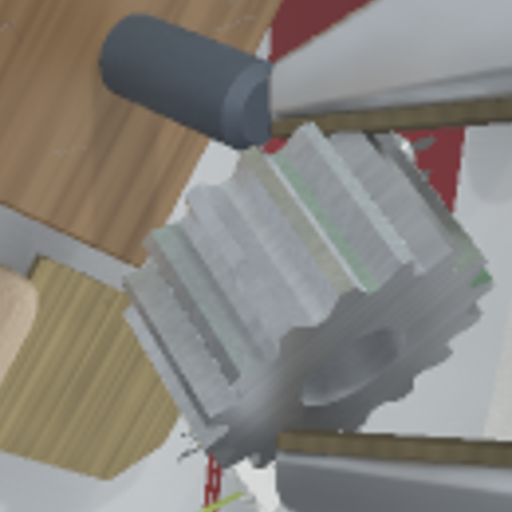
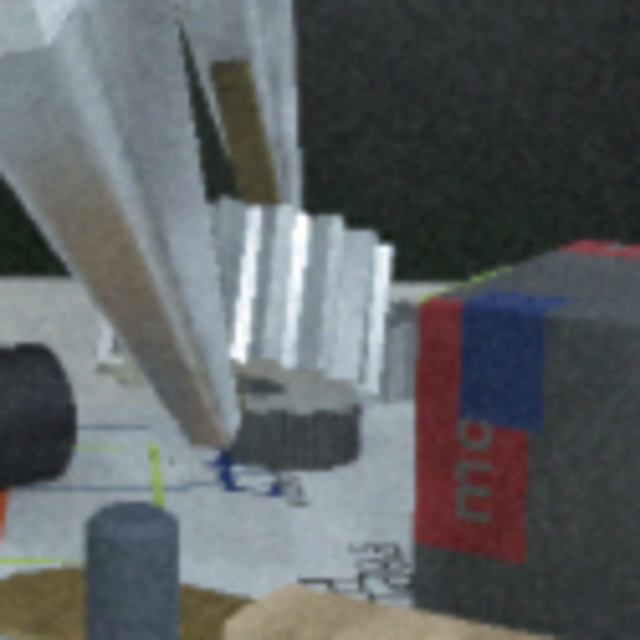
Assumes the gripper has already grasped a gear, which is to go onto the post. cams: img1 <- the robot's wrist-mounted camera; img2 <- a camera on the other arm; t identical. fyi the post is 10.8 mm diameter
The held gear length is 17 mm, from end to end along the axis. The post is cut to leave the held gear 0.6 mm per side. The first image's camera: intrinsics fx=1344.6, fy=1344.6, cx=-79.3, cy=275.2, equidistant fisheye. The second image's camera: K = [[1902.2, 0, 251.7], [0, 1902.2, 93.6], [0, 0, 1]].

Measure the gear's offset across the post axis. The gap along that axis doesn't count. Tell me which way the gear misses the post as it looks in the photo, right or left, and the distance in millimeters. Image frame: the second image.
Right, 12 millimeters
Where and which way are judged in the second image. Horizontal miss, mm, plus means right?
12 mm
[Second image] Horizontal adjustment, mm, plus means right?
-12 mm
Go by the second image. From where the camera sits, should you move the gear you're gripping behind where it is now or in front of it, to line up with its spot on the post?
In front
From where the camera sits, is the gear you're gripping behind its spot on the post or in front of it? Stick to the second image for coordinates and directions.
Behind
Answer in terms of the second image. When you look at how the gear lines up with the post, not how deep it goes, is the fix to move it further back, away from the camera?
No
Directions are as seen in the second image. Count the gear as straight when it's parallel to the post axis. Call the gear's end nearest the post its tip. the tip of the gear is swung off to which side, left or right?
left
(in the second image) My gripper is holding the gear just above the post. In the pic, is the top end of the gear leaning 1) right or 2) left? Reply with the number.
1
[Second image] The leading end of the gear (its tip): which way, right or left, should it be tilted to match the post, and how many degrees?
Right, 7°
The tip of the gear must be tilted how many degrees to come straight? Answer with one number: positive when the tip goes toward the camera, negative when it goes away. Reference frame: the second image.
-25°
